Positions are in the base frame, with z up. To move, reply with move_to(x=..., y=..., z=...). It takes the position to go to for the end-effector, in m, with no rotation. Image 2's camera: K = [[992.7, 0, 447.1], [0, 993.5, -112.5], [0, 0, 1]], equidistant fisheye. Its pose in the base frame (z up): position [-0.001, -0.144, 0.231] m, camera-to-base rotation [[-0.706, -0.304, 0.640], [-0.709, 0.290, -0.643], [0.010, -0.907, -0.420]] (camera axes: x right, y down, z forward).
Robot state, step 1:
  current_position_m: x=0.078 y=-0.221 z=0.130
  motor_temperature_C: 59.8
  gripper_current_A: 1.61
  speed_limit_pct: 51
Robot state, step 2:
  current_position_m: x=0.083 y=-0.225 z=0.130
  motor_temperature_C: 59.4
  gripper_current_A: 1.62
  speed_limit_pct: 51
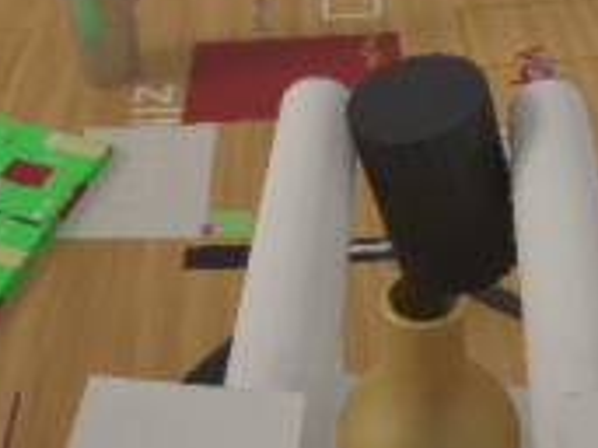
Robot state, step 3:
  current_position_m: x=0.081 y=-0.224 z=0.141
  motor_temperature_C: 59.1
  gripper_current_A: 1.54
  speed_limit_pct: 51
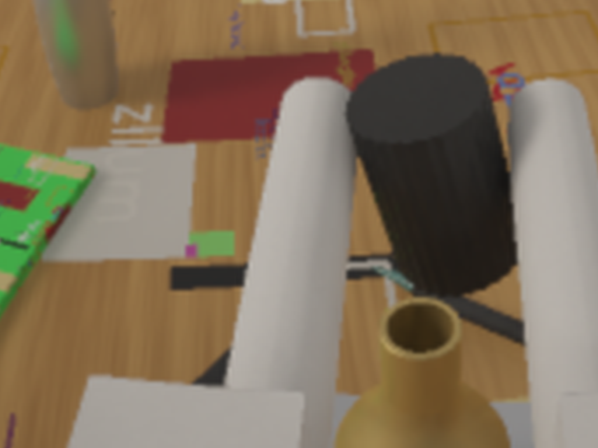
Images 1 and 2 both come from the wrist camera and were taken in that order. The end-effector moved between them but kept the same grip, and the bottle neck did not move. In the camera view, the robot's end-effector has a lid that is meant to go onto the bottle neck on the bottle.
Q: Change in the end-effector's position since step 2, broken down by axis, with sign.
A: x=-0.002 y=0.001 z=0.011
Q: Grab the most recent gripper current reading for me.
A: 1.54 A
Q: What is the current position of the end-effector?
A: x=0.081 y=-0.224 z=0.141
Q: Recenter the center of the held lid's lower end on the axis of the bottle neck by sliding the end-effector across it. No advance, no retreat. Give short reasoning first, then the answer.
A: Now at x=0.081 y=-0.224 z=0.141
Move by x=0.007 y=0.002 z=0.000
x: 0.081 + 0.007 = 0.088
y: -0.224 + 0.002 = -0.222
z: 0.141 + 0.000 = 0.141
=> move_to(x=0.088, y=-0.222, z=0.141)
